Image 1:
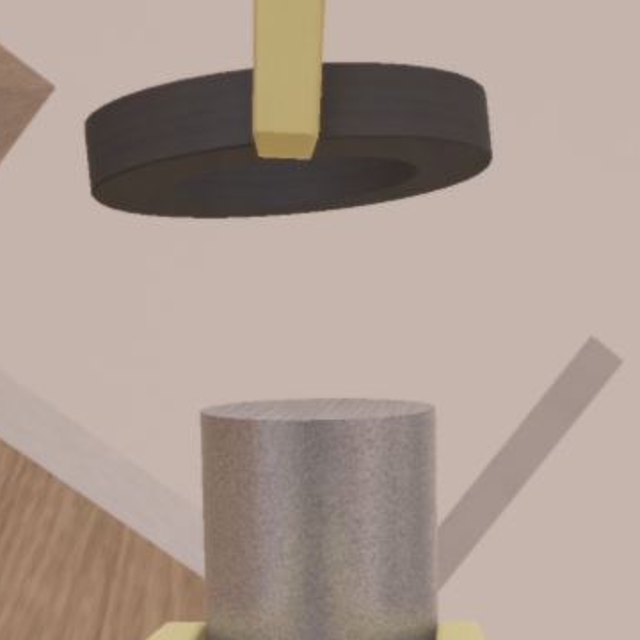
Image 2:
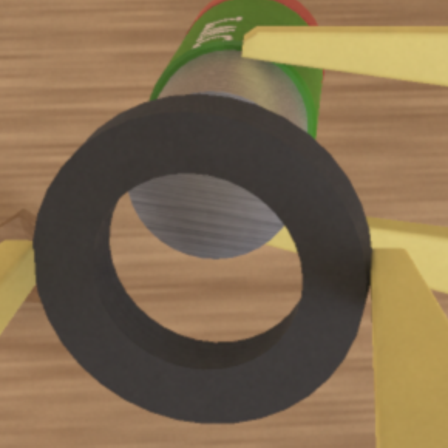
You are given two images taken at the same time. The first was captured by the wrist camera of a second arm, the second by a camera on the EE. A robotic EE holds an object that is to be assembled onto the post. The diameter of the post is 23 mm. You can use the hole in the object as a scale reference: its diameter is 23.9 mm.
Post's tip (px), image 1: (318, 408)
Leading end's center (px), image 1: (294, 183)
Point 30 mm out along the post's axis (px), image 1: (312, 96)
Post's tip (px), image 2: (213, 176)
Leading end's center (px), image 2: (209, 249)
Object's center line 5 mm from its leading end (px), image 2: (199, 268)
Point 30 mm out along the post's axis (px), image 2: (183, 259)
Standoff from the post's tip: 21.7 mm
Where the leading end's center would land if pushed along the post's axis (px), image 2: (227, 190)
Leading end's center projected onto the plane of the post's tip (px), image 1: (299, 410)
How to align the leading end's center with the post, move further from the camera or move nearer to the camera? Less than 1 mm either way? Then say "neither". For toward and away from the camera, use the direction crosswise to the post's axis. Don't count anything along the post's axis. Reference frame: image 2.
Nearer
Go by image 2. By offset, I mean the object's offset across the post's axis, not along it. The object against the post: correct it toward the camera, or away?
toward the camera
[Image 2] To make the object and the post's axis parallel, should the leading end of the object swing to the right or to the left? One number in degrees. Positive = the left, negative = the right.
+5
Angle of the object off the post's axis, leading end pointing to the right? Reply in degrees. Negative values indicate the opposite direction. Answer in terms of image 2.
+5
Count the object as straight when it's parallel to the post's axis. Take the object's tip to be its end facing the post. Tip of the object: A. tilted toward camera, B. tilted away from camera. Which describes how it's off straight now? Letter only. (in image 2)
A
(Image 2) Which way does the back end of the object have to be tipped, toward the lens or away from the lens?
Toward the lens
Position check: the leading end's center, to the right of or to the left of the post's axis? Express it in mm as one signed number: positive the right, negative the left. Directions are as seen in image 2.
+2.4
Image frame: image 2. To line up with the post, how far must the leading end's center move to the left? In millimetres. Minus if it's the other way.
+2.4
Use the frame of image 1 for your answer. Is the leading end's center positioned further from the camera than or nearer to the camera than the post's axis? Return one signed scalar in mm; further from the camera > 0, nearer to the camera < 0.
-1.9
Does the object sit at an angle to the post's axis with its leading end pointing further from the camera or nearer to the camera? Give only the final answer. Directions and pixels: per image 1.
Nearer
